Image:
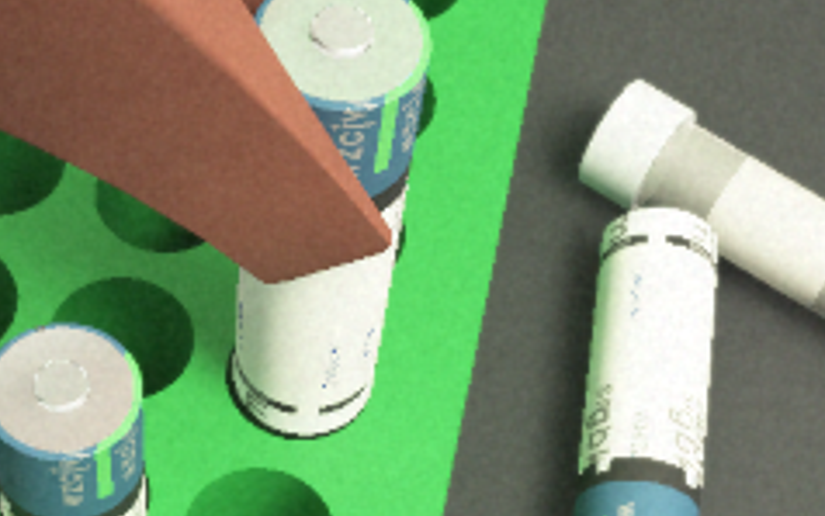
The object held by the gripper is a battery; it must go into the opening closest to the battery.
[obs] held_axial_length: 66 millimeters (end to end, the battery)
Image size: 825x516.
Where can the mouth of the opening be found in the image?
(299, 376)

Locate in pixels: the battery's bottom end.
(303, 375)

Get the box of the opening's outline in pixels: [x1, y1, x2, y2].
[226, 314, 372, 440]

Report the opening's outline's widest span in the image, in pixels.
147

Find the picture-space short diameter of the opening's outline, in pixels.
125

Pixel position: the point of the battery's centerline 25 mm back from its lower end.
(315, 266)

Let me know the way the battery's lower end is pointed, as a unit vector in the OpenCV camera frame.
[-0.07, 0.44, 0.89]

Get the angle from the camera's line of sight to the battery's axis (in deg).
32

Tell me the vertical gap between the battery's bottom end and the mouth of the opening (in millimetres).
0.2

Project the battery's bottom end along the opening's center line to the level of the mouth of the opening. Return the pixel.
(303, 376)
